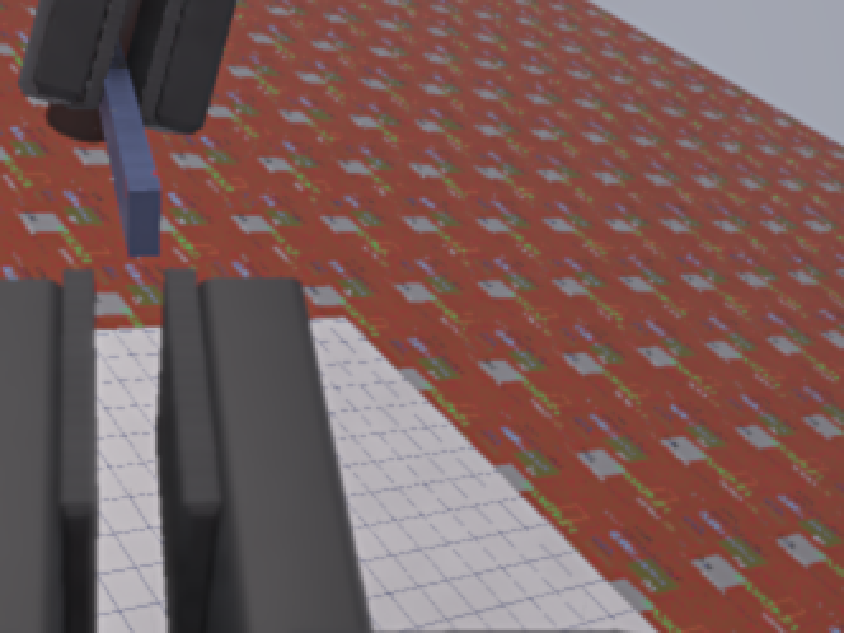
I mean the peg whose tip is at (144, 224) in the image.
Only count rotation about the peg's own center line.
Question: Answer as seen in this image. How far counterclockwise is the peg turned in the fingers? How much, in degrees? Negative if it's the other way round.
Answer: 17.9
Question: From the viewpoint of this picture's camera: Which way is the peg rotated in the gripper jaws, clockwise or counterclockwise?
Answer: Counterclockwise
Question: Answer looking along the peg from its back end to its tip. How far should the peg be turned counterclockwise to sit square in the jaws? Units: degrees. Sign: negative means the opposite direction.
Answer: 17.9
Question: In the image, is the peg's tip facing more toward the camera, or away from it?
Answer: Toward
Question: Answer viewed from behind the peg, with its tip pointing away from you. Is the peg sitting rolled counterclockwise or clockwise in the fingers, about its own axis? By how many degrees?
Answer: 17.9° clockwise
